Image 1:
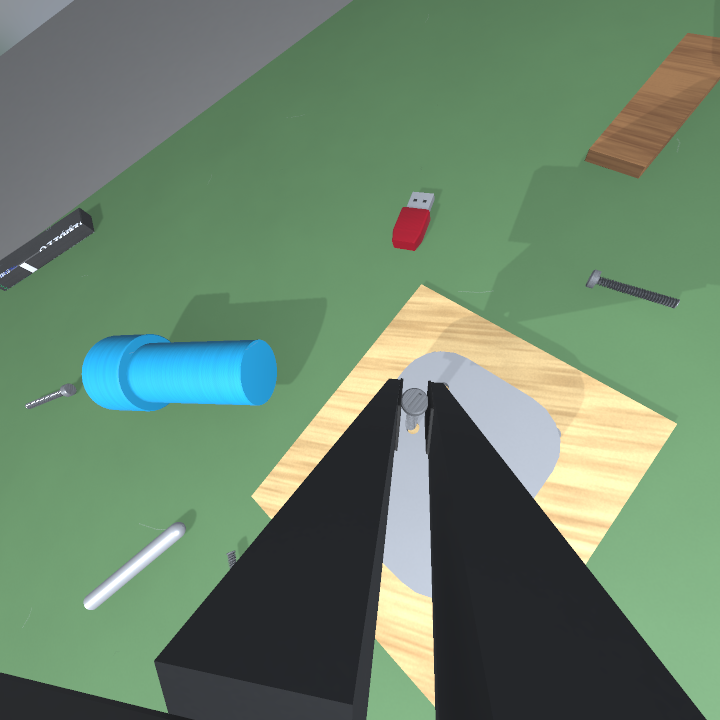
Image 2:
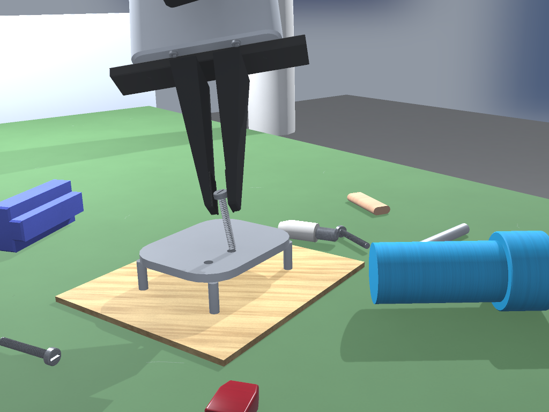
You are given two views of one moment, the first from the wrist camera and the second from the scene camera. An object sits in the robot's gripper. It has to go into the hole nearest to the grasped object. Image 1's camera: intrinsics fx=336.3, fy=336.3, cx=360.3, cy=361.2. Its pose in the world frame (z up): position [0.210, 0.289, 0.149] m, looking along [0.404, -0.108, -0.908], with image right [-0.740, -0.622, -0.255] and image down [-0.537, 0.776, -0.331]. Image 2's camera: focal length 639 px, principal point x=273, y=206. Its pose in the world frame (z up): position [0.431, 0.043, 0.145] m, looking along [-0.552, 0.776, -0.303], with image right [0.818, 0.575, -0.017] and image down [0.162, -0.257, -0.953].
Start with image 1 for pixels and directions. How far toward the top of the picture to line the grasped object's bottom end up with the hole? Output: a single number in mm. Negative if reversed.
-0.6
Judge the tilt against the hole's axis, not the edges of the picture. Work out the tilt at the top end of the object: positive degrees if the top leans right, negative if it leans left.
+9°
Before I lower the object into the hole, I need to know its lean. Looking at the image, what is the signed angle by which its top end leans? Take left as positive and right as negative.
-9°
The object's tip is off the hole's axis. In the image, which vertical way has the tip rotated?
Down
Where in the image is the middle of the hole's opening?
x=412, y=427
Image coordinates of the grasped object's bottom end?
x=410, y=425
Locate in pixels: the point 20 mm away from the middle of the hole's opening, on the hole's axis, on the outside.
x=405, y=417
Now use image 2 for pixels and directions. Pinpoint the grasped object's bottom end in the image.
x=232, y=248
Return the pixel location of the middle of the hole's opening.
x=231, y=250
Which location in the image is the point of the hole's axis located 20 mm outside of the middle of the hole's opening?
x=230, y=214
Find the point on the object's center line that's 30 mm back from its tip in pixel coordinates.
x=221, y=195
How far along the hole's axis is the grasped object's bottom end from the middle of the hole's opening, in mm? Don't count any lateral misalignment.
1.4 mm
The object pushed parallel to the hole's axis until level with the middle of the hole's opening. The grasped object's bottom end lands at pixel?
x=232, y=251
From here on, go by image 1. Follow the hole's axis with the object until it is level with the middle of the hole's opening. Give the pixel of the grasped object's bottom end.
x=411, y=425
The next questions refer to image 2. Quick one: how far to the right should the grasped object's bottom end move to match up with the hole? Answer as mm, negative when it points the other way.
-0.6
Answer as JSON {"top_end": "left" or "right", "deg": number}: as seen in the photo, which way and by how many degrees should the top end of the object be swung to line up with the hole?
{"top_end": "right", "deg": 9}
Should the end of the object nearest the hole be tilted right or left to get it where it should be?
left
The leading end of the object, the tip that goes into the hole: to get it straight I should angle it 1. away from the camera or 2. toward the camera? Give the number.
2
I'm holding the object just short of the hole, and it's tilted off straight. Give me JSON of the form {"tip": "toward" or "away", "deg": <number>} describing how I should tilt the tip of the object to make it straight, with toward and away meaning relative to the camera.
{"tip": "toward", "deg": 3}
